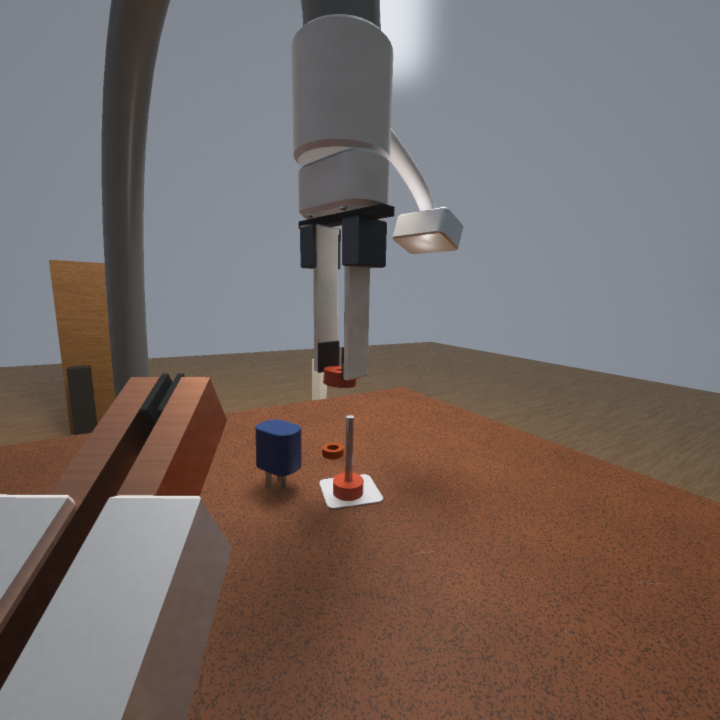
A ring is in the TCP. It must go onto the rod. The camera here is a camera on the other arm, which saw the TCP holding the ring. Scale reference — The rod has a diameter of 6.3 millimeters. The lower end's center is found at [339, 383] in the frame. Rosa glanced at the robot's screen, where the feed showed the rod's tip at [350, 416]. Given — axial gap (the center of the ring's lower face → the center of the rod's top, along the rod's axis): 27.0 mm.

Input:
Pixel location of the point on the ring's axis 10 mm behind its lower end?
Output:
[340, 370]
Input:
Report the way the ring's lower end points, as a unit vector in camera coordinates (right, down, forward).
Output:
[-0.10, 0.98, 0.16]
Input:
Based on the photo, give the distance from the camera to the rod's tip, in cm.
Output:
27.5 cm
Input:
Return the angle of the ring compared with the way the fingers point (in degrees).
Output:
4.8°
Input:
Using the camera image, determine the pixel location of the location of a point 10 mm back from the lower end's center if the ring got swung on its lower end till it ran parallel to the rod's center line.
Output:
[339, 370]
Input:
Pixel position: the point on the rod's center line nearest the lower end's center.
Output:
[351, 383]
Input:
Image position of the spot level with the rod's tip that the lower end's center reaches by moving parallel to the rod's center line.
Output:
[338, 418]
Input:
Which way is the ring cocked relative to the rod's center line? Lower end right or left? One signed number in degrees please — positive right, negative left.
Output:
-3.7
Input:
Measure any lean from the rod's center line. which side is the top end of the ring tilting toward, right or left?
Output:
right
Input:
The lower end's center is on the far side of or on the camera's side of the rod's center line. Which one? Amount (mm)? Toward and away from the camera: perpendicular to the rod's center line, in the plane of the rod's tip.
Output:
Unclear from this view: somewhere between 12.0 mm to the camera's side and 2.0 mm to the camera's side. A closer look or another angle would help.
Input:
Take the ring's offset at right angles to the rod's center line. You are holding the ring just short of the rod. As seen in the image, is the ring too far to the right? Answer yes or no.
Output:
No
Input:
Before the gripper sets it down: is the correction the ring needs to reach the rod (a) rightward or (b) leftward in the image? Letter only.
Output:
a
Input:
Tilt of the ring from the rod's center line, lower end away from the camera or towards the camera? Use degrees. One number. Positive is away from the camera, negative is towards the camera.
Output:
-0.9
